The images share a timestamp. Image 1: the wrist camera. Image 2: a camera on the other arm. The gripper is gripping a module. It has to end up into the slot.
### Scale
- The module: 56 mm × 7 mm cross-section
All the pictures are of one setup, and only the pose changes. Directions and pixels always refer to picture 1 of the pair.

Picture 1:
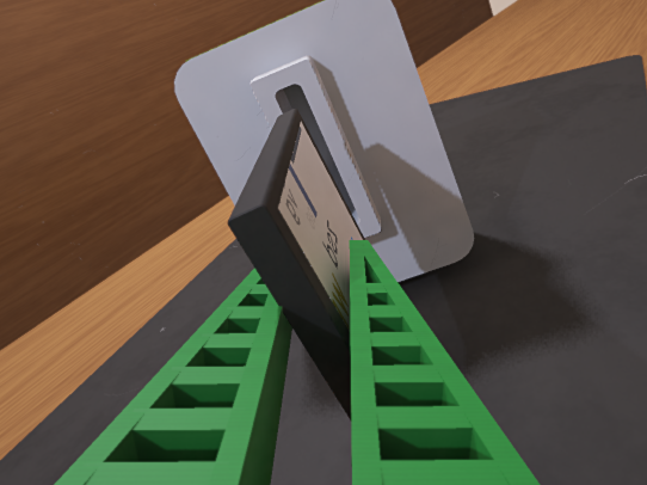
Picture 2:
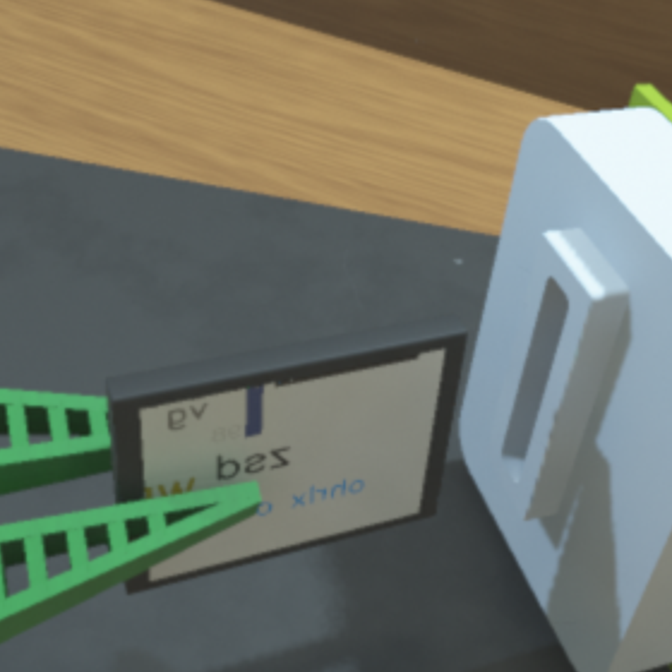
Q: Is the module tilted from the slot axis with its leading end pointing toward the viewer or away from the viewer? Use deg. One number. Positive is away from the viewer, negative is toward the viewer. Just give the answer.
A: 1
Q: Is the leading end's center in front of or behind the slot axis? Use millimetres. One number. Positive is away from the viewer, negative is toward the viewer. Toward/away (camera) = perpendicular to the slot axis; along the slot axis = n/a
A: 0.9
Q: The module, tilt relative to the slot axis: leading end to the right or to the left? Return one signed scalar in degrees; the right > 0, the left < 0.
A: -2
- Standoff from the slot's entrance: 22.4 mm

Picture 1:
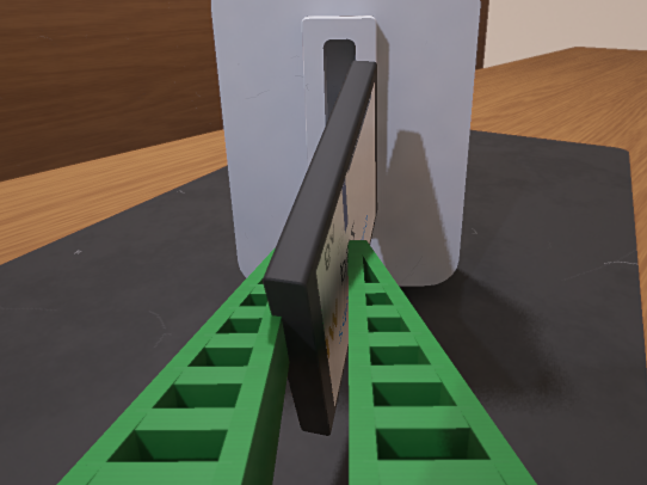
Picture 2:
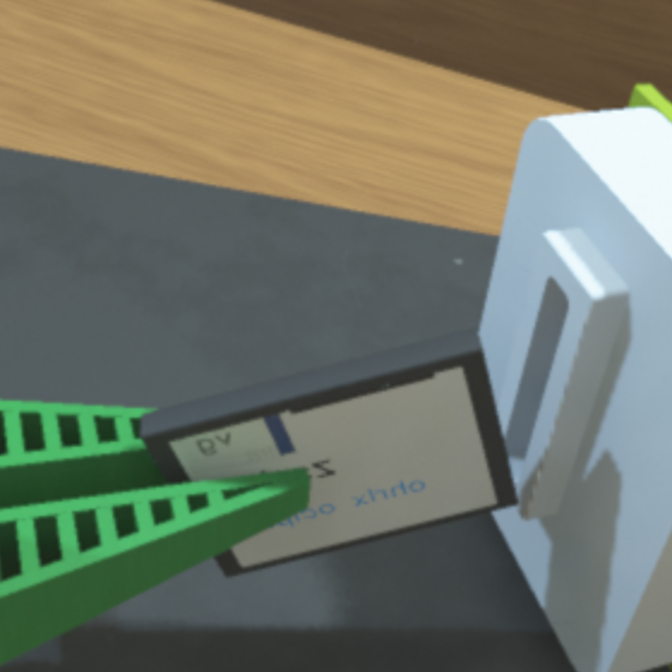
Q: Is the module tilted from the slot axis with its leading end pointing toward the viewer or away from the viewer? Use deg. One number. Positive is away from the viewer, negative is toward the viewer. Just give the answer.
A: -19
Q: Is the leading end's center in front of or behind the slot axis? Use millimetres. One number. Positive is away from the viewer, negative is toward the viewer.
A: 1.0
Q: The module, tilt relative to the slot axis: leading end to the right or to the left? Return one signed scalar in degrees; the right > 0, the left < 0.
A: 12
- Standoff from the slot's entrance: 11.8 mm
